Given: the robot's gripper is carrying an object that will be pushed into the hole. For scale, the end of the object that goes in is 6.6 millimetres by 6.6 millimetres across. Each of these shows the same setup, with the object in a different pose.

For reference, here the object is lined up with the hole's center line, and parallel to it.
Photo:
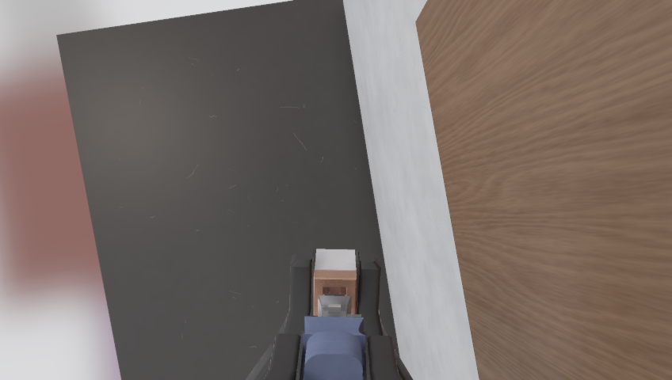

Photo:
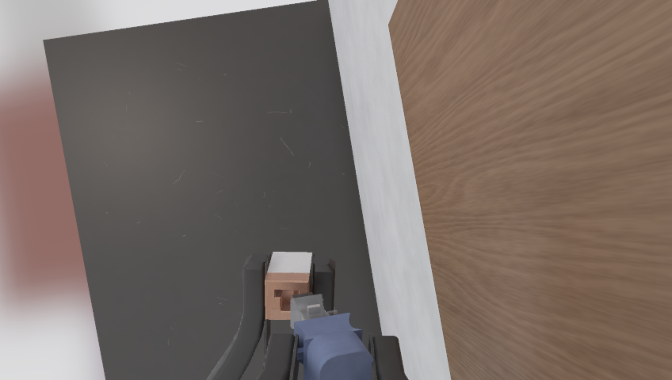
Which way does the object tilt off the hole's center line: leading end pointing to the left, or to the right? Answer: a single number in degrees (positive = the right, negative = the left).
-20
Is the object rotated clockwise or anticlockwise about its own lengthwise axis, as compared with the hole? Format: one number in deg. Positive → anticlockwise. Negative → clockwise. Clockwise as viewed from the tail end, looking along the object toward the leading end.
0
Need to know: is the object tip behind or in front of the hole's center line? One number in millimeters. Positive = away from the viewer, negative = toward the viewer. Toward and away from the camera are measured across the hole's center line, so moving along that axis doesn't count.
-1
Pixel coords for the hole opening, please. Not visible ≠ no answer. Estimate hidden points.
[286, 301]

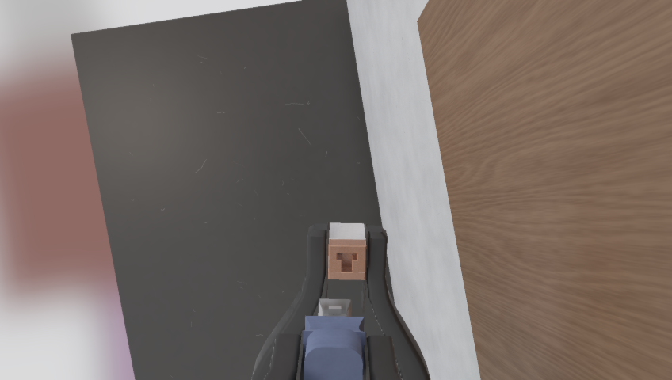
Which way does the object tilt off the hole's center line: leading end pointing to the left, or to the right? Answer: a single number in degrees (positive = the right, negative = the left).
0
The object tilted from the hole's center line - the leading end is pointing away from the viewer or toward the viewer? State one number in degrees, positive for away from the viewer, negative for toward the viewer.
5
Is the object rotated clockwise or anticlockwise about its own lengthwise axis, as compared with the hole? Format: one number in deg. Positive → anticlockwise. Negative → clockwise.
0
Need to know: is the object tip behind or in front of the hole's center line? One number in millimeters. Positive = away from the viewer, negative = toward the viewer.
2
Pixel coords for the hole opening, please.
[347, 263]

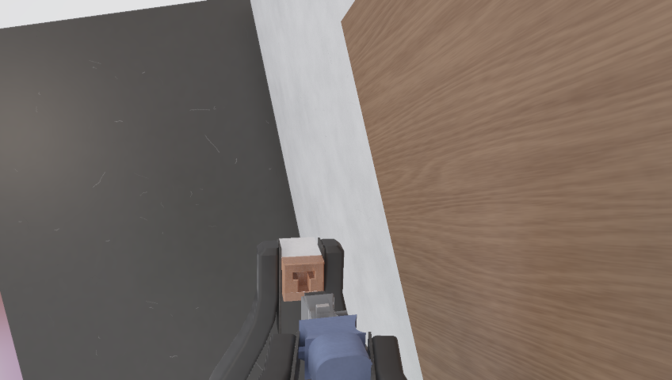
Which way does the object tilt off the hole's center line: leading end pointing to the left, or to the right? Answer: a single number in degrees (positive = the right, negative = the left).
-2
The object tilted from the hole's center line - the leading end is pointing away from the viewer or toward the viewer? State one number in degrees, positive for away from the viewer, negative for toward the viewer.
-3
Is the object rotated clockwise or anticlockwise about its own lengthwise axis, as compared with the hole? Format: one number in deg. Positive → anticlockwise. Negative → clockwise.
0
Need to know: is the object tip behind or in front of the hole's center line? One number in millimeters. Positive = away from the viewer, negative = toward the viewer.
0
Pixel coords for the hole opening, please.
[304, 282]

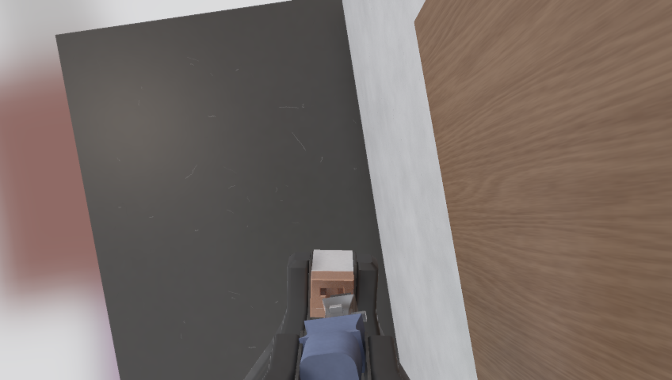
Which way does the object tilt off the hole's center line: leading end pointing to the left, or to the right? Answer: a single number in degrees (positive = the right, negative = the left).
5
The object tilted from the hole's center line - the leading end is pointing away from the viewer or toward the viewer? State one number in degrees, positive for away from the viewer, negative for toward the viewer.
0
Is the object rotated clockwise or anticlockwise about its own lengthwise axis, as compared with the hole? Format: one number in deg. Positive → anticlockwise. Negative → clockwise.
12
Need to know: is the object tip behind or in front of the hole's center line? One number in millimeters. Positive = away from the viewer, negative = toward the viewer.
0
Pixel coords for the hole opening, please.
[331, 299]

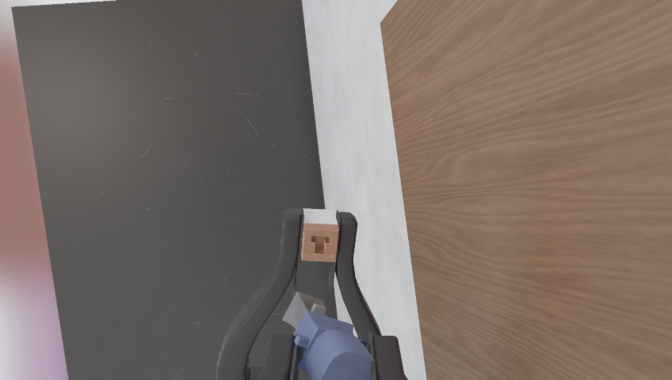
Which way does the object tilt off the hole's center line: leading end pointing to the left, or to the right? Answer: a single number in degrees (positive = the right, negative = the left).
-16
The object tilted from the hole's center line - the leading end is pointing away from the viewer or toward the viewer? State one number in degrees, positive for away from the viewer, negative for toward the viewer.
-4
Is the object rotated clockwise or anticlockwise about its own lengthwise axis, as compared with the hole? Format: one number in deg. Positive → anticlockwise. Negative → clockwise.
-24
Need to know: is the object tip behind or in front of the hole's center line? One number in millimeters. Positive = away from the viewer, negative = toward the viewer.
-2
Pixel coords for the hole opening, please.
[320, 245]

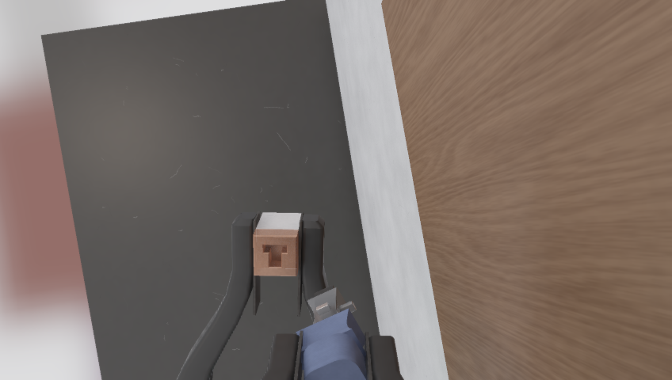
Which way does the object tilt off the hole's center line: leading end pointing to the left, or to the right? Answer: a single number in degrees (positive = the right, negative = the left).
-5
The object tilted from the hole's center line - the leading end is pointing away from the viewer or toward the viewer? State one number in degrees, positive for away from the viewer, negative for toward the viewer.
-7
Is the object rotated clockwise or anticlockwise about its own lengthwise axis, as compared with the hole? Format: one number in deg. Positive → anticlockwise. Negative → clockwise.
27
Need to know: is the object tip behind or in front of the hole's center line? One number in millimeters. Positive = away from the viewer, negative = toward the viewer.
9
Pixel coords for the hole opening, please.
[275, 256]
